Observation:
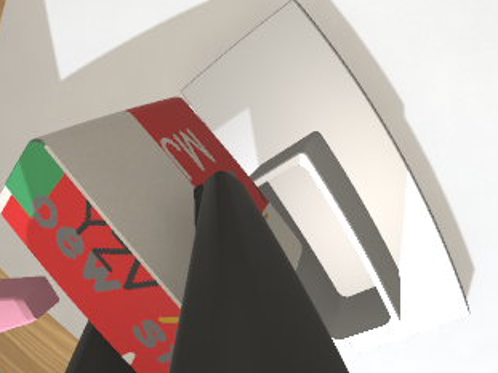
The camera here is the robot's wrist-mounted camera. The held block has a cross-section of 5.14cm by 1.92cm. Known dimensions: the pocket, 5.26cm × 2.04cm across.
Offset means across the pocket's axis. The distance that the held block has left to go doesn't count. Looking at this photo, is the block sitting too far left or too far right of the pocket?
It's sitting too far left.
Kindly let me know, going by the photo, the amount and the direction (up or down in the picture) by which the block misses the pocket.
Up, 15.3 mm
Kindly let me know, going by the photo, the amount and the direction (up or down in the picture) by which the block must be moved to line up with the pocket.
Down, 15.3 mm
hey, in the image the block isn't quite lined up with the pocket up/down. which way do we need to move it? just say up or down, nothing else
down
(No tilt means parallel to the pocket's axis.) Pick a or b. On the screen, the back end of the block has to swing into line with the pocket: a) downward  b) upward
a
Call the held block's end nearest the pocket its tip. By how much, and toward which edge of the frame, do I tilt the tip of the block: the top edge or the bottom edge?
2° toward the top edge
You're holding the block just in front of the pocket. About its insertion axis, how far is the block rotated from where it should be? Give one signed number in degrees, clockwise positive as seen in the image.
-4°
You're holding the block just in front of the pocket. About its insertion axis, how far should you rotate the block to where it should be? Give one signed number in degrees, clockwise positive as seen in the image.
+4°
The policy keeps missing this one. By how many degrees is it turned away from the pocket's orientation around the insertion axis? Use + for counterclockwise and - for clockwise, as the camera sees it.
4°
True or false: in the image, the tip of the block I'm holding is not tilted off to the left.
False
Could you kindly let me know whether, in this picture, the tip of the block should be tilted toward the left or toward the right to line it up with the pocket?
The tip should be tilted toward the right.
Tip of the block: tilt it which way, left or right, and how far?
2° to the right
